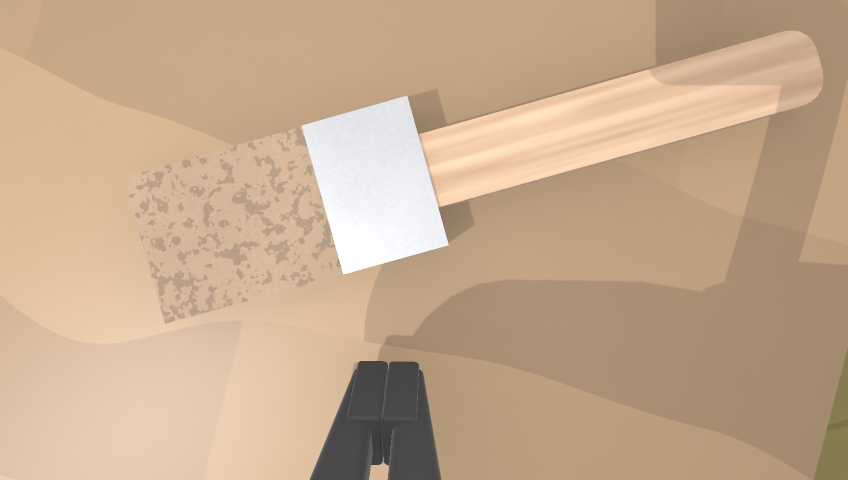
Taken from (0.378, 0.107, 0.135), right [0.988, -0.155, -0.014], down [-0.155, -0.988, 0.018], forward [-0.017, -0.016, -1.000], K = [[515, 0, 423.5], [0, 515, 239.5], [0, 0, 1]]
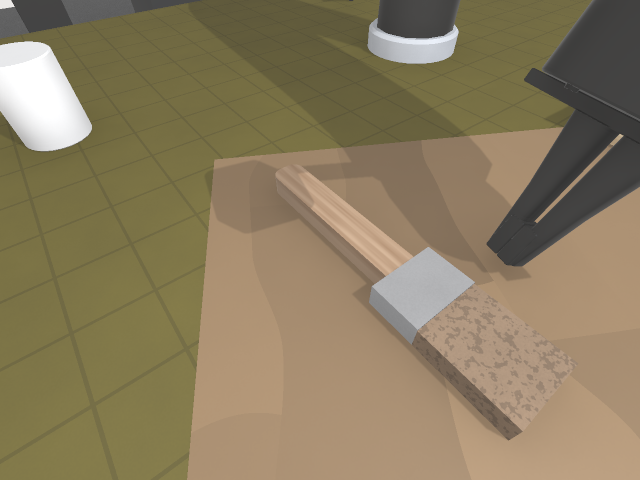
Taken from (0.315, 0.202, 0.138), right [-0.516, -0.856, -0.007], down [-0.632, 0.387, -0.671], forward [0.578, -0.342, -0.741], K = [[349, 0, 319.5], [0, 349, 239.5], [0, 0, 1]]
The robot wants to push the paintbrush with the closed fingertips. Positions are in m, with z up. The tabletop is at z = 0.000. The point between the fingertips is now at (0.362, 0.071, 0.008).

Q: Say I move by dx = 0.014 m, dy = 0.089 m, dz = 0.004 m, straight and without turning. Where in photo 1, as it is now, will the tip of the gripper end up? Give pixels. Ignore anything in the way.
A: (388, 11)

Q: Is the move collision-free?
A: No
